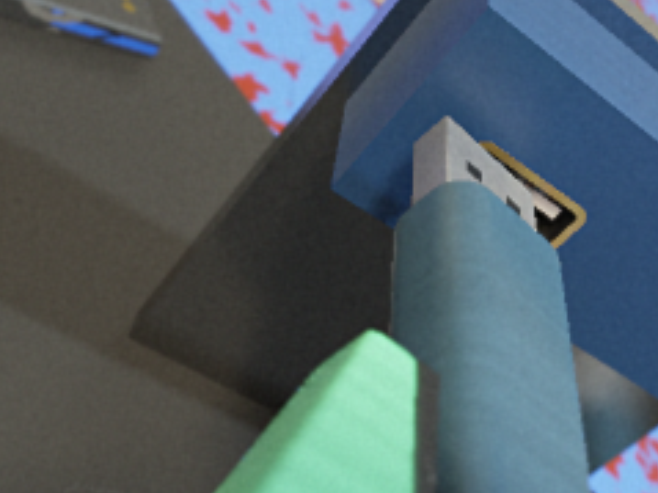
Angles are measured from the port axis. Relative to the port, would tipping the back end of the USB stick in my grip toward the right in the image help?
No
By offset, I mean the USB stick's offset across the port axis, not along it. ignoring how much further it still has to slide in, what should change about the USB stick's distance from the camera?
make it farther
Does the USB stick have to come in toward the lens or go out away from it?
out
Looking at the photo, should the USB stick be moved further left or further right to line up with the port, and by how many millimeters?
Further right, 4 mm
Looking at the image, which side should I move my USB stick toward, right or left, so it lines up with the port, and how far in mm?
Right, 4 mm
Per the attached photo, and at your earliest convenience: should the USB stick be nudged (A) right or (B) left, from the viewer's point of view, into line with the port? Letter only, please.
A
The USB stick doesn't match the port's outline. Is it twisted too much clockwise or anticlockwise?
clockwise
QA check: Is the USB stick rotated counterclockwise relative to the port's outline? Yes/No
No
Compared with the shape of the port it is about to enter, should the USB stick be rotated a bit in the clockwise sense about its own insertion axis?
No
